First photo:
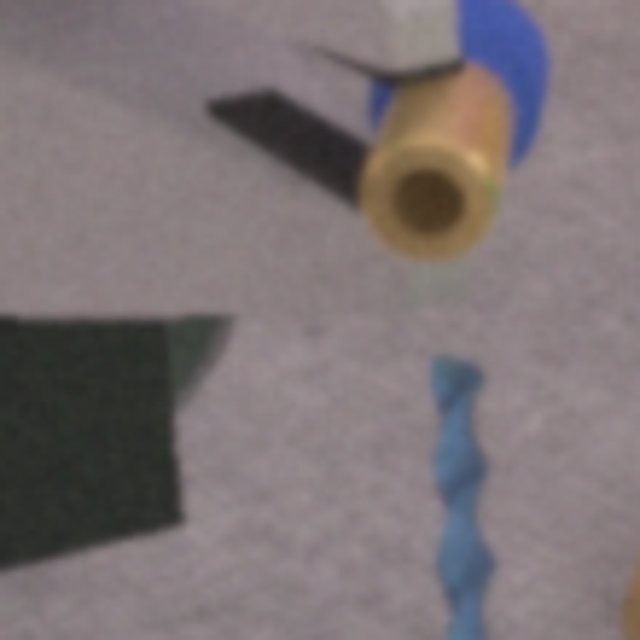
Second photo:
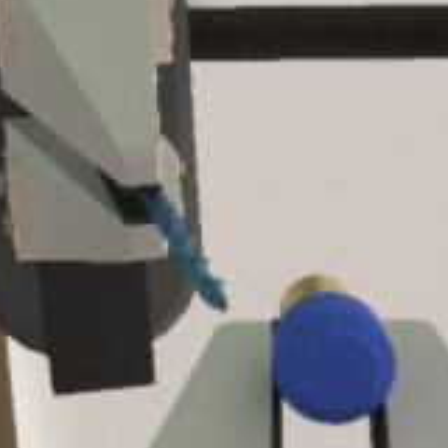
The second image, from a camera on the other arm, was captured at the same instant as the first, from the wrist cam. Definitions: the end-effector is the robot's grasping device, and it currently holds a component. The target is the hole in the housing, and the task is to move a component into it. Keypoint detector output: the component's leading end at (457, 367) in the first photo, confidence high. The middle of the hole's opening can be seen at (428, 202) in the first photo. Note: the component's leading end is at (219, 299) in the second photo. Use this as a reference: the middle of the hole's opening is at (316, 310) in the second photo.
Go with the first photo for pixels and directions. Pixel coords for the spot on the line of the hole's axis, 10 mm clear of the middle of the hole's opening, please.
(409, 271)

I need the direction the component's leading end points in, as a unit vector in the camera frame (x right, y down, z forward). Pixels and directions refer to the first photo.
[-0.03, -0.45, 0.89]

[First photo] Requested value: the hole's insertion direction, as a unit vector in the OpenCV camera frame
[0.09, -0.26, 0.96]

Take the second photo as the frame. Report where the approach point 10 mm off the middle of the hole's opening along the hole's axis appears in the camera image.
(310, 290)

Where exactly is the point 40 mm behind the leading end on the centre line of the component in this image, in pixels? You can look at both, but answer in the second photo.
(157, 204)

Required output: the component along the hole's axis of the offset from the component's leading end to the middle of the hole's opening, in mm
1 mm

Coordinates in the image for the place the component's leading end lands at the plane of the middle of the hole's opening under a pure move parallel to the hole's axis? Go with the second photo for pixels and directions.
(219, 300)

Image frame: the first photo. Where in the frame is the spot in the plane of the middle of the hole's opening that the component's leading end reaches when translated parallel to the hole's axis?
(458, 362)

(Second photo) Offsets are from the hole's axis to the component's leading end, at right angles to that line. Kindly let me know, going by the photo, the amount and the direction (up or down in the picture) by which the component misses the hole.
Up, 1 mm

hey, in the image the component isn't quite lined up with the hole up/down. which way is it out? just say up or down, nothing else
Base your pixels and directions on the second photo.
up

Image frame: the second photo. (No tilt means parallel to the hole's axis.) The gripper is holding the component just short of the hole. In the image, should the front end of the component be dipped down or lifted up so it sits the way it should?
up

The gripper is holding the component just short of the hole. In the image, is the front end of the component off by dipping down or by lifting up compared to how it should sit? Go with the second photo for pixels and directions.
down

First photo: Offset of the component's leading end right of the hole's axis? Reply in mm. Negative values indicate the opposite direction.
4
